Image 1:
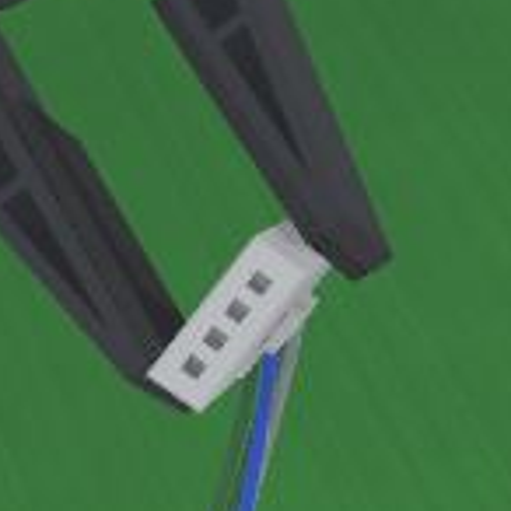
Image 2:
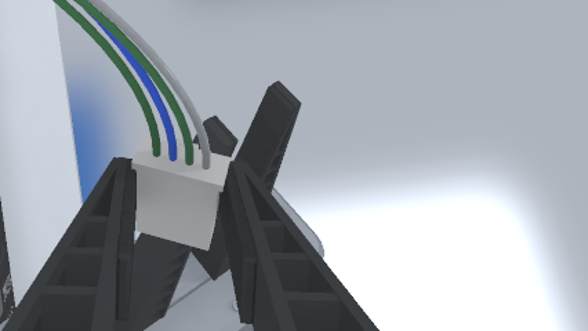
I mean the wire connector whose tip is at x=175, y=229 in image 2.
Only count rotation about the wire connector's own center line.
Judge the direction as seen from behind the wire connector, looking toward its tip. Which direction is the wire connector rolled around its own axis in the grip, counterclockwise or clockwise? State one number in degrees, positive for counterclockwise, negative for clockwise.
-15
